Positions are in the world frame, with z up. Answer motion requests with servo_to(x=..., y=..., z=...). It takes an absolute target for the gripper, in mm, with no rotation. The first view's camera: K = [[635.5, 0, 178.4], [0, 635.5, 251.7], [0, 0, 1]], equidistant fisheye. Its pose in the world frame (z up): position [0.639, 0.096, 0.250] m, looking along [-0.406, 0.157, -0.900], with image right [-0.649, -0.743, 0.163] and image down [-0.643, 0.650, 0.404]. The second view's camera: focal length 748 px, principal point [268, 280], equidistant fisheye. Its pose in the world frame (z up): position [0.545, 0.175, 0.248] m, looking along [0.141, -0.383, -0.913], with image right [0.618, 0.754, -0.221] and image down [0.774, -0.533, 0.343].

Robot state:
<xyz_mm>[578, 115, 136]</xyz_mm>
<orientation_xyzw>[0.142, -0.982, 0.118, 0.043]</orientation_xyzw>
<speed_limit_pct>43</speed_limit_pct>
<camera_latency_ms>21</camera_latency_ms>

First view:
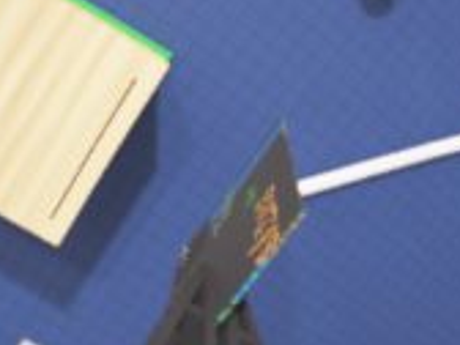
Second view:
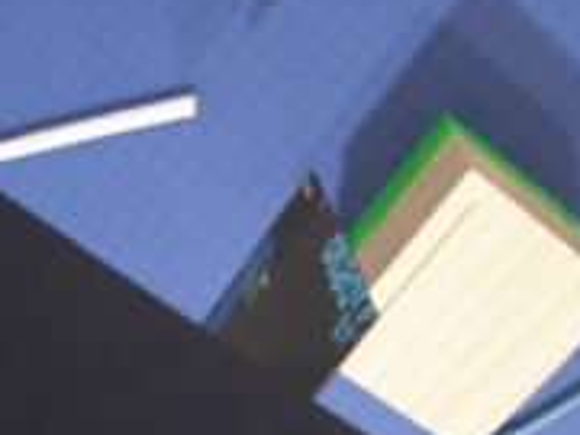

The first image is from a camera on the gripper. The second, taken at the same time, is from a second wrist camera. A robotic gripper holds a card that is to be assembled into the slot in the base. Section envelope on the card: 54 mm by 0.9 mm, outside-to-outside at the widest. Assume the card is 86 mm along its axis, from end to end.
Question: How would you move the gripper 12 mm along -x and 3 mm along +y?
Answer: servo_to(x=566, y=118, z=136)
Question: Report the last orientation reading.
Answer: [0.142, -0.982, 0.118, 0.043]
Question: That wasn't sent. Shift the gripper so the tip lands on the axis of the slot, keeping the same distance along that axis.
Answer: servo_to(x=613, y=140, z=132)
